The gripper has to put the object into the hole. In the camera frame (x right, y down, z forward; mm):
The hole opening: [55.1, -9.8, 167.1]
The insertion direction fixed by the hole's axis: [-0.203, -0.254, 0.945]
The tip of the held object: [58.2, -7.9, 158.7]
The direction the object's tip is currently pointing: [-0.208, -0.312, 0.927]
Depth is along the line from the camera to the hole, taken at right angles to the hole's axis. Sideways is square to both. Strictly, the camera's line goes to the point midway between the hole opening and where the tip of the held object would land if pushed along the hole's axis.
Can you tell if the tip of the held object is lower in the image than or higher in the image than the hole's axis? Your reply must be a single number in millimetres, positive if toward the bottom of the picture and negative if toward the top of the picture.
-1

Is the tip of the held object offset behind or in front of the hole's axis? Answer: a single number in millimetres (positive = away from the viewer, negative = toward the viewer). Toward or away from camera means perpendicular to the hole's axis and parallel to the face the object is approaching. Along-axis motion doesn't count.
1

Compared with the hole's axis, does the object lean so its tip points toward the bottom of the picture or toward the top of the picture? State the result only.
up

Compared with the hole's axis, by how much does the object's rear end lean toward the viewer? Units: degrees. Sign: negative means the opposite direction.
-2
